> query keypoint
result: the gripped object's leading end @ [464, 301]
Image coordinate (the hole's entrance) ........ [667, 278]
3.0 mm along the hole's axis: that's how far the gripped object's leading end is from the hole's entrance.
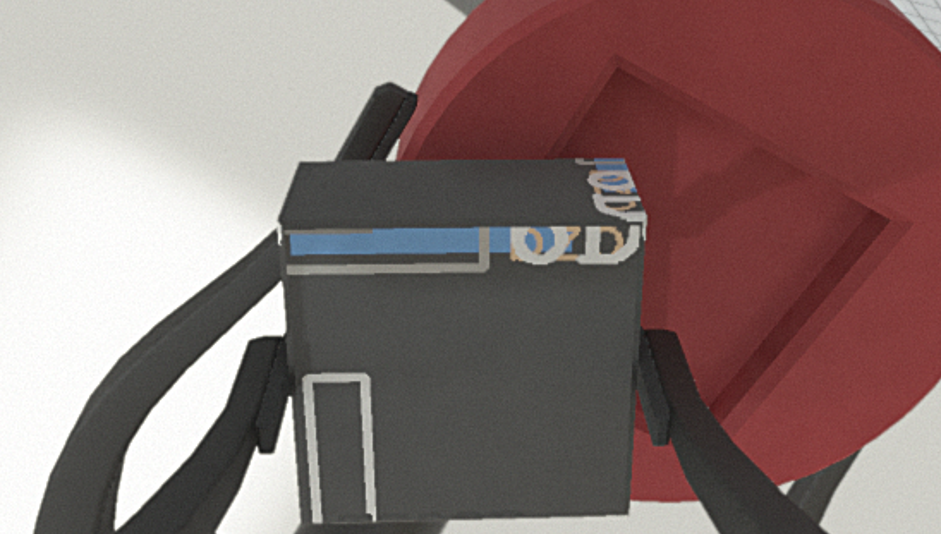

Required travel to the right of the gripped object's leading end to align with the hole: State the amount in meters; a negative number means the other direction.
+0.0298
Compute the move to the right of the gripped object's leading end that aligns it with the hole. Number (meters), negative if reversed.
+0.0298
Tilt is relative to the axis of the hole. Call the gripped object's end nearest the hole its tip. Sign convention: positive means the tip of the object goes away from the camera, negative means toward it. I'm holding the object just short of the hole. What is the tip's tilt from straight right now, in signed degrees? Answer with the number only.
5
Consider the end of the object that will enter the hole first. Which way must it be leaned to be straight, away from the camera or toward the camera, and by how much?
Toward the camera, 5°
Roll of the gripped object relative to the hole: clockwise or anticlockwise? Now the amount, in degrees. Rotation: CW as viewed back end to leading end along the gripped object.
30° anticlockwise
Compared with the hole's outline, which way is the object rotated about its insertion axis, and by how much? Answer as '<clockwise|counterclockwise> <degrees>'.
counterclockwise 30
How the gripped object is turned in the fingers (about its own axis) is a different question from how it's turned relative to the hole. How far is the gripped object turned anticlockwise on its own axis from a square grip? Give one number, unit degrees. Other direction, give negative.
0
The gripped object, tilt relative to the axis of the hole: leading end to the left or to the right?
left
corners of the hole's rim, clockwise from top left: [618, 71], [895, 226], [707, 450], [448, 328]
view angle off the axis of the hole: 33°
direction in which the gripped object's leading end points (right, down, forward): [-0.05, -0.38, 0.92]
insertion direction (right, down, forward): [-0.02, -0.47, 0.88]
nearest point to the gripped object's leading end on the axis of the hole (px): [669, 289]
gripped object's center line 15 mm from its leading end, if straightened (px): [460, 362]
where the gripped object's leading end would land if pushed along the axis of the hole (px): [464, 290]
